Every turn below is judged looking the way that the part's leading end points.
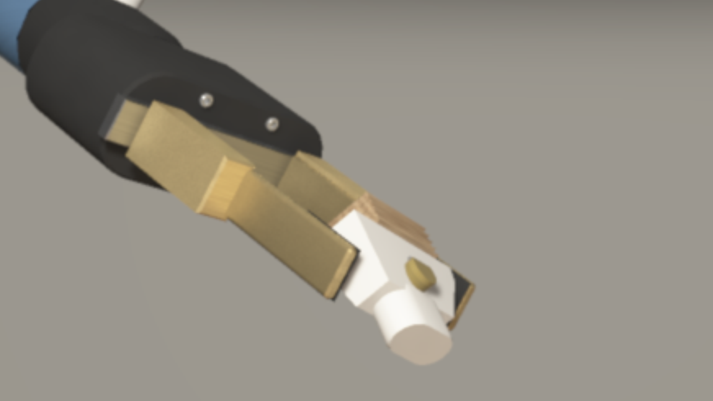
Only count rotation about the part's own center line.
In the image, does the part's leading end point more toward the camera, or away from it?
toward

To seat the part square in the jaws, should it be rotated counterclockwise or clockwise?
clockwise
